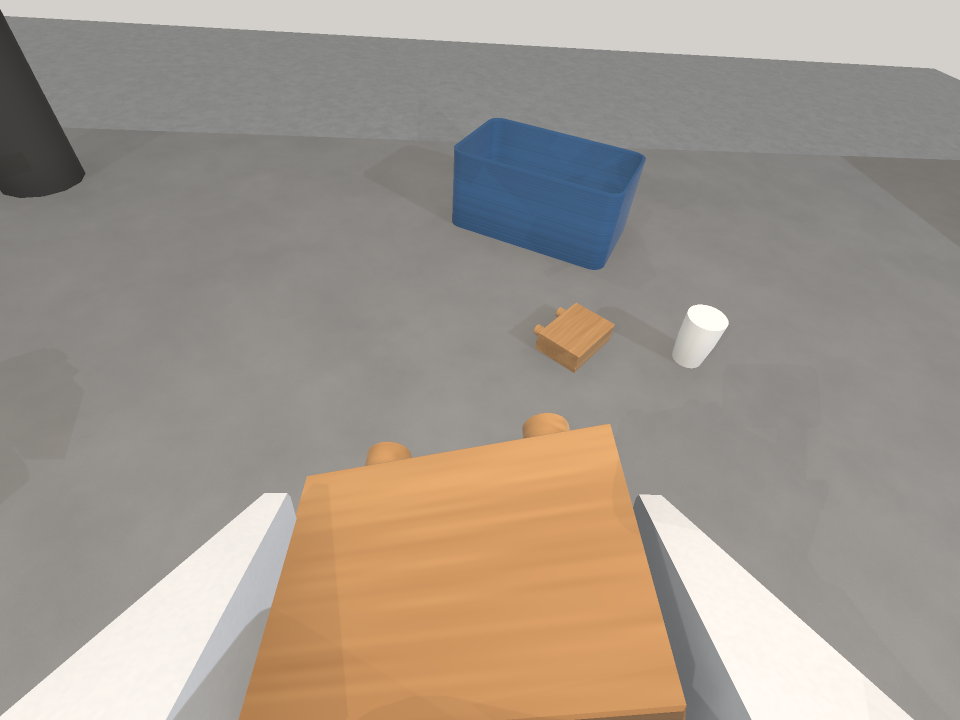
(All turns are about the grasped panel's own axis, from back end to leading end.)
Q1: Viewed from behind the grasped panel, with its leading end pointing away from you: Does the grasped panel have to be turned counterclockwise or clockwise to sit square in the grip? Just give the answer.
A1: clockwise
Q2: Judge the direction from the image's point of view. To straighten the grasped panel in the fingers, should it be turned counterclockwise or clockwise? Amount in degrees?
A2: 16° clockwise
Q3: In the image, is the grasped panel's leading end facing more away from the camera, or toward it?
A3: away
